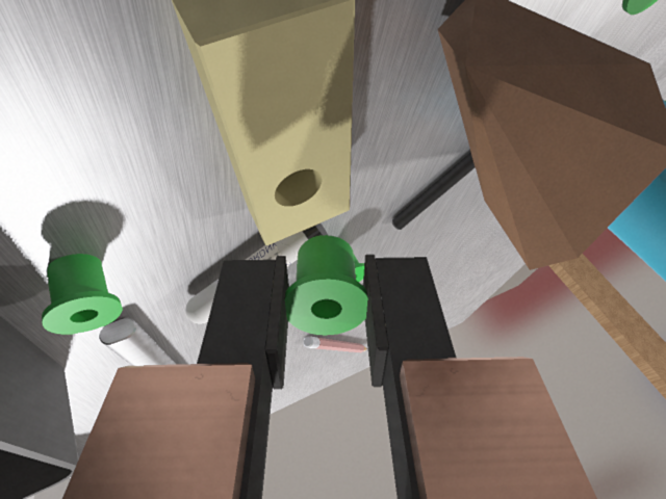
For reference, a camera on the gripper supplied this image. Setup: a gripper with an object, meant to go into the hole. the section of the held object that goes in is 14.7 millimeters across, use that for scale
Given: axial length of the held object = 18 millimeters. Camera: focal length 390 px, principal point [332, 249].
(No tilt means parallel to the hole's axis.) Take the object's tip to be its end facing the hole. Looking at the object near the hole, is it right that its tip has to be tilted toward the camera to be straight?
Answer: Yes
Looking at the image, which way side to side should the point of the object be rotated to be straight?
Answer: Left
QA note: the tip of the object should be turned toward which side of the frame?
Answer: Left
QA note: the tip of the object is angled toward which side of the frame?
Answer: Right
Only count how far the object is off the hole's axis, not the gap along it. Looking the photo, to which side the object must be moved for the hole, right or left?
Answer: Right
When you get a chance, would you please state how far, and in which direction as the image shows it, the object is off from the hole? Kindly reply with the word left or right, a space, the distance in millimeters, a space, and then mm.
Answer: left 2.8 mm
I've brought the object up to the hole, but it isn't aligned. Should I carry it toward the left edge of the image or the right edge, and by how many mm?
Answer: The right edge, 2.8 mm
